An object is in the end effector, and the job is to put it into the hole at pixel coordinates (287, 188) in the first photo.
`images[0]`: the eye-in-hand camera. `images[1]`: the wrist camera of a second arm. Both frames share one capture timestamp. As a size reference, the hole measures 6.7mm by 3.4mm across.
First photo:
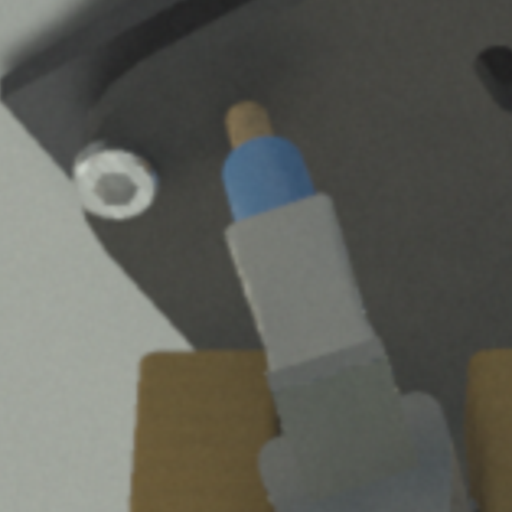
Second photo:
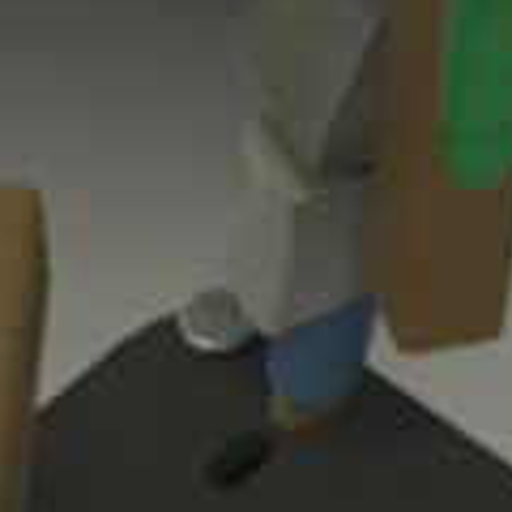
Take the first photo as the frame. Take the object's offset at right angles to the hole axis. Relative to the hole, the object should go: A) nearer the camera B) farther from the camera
B

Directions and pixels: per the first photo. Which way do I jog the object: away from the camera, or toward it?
away

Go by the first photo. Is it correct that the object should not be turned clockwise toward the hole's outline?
Yes

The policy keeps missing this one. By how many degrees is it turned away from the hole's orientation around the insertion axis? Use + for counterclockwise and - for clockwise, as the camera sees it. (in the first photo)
-17°

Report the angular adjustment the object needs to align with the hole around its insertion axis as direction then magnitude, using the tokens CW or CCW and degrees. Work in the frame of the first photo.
CCW 17

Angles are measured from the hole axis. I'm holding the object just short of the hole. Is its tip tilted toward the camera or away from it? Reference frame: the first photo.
Away from the camera.

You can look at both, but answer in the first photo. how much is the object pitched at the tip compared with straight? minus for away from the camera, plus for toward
-5°

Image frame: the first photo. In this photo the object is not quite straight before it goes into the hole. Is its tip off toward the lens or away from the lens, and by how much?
Away from the lens, 5°

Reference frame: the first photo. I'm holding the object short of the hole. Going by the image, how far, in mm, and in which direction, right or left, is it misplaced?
3 mm, left

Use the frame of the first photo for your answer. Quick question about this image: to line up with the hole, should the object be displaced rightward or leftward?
It should be displaced rightward.

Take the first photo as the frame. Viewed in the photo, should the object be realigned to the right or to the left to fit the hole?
Right

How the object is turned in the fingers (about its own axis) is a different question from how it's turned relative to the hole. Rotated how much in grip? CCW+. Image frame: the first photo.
+15°

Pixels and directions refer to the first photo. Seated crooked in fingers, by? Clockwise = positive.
-15°

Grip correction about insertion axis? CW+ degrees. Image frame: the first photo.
+15°

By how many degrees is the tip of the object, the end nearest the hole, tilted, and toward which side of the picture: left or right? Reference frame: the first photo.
9° to the left
